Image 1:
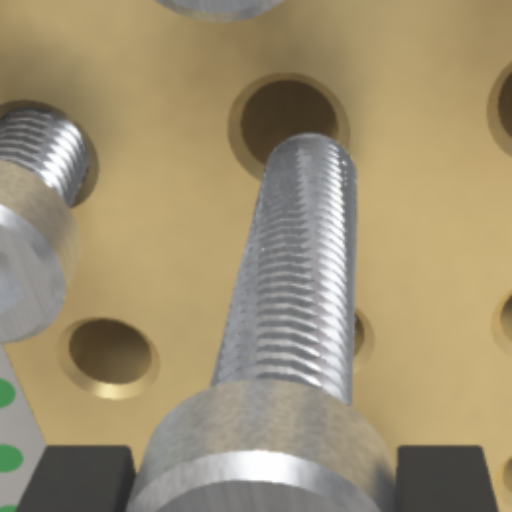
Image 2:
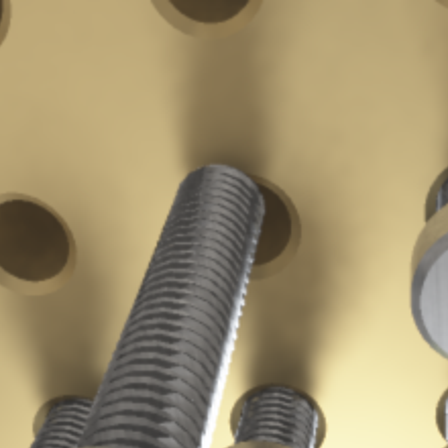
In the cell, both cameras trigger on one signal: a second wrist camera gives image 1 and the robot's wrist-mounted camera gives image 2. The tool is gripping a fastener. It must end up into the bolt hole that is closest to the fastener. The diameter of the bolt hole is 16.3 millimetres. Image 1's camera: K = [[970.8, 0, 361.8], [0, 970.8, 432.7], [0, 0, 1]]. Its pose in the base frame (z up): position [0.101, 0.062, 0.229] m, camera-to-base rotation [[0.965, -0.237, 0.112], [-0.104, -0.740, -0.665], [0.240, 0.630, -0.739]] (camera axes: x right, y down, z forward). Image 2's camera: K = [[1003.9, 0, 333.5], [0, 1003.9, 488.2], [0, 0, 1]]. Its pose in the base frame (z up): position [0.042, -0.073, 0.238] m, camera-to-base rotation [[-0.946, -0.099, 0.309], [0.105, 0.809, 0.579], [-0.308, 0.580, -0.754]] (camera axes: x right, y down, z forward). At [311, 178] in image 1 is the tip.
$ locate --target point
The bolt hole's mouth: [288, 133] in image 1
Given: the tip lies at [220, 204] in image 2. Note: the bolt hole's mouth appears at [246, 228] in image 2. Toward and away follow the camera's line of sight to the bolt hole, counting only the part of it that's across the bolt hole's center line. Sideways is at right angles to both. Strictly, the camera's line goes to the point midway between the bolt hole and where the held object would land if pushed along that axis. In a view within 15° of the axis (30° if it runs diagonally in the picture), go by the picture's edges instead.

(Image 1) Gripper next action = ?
Tilt the fastener's back end 6.2° further from the camera, pivoting on its tip. Move the fastener 4.4 mm to the left and 5.4 mm nearer to the camera. Then guide it straight in.
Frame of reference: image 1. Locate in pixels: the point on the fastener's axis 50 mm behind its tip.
[290, 327]
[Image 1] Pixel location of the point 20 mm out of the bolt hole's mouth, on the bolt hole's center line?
[281, 192]
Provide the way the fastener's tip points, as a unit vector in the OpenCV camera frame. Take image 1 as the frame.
[0.01, -0.58, 0.81]
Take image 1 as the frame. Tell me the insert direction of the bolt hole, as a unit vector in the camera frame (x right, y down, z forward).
[0.00, -0.67, 0.74]
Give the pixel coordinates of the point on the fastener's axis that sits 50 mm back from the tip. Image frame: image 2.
[168, 370]
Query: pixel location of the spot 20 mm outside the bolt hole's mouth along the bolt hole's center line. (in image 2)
[229, 274]
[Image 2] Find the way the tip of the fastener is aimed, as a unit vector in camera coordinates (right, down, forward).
[0.06, -0.67, 0.74]
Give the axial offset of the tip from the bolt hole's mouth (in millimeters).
4.0 mm
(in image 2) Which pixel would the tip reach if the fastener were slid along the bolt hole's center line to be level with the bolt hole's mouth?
[224, 196]
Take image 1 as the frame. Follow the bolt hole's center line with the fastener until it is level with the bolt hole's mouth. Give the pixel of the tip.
[311, 166]
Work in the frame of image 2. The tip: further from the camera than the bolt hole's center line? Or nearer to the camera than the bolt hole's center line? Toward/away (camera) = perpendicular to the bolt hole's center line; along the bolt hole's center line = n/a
nearer
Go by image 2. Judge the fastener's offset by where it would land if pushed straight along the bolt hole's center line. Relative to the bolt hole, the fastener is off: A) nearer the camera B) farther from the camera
A
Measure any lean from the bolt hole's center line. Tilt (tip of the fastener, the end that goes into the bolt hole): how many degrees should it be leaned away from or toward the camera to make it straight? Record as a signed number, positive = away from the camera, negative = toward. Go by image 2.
5.5°
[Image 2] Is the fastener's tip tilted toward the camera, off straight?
Yes.
